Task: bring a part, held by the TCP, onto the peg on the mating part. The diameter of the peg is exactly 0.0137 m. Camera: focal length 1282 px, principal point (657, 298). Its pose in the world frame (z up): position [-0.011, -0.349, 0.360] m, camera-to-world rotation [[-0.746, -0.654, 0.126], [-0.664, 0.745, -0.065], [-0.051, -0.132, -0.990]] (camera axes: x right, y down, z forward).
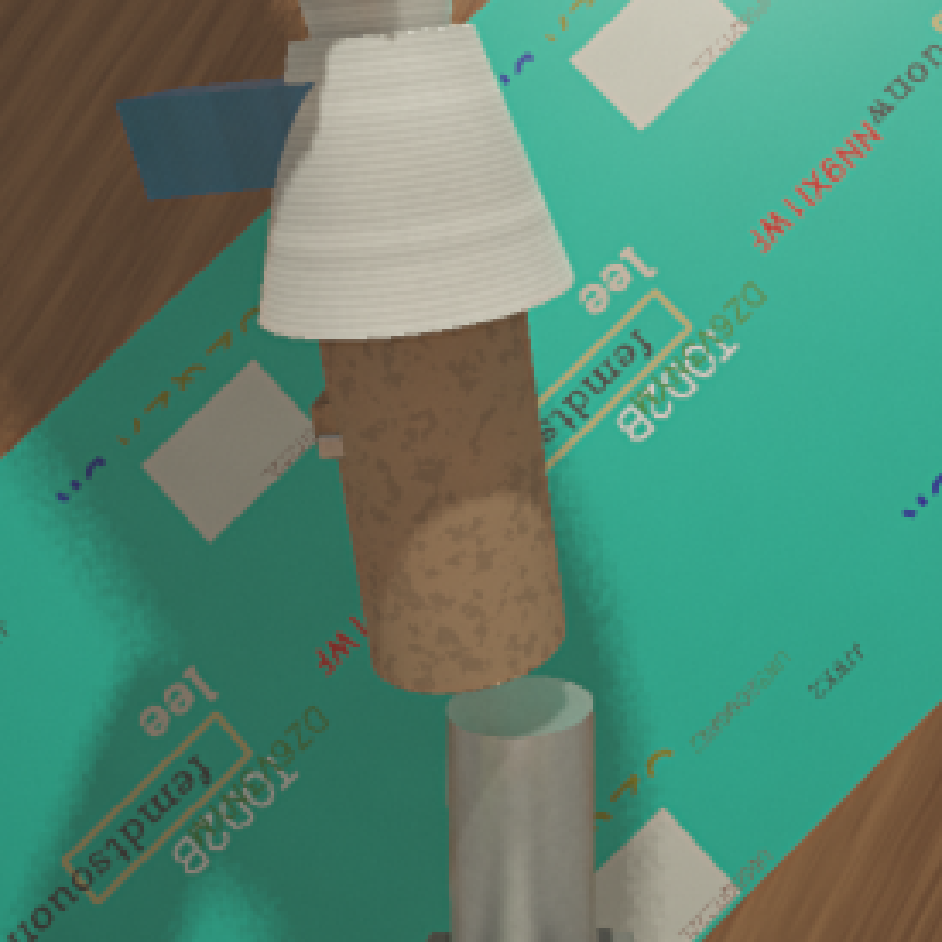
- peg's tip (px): (520, 705)
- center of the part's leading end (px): (469, 643)
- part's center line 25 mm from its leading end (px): (432, 383)
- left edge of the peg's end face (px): (446, 709)
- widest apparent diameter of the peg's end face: 147 px
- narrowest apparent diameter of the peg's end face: 61 px
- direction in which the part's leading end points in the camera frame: [0.10, 0.97, 0.24]

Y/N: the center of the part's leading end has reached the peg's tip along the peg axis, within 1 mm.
no
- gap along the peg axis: 7 mm
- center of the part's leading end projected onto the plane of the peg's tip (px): (471, 715)
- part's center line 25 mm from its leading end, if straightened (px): (465, 373)

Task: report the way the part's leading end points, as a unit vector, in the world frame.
[-0.67, 0.64, -0.37]

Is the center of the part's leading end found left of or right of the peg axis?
left

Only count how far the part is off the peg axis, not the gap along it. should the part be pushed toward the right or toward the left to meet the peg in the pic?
toward the right

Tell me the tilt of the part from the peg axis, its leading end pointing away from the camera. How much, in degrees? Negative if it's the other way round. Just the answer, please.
7

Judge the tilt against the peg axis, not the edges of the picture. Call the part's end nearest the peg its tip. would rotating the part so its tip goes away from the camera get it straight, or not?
no

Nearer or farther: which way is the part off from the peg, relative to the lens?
Nearer

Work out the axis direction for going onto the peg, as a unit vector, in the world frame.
[-0.64, 0.73, -0.24]

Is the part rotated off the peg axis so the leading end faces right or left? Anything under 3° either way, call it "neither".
right
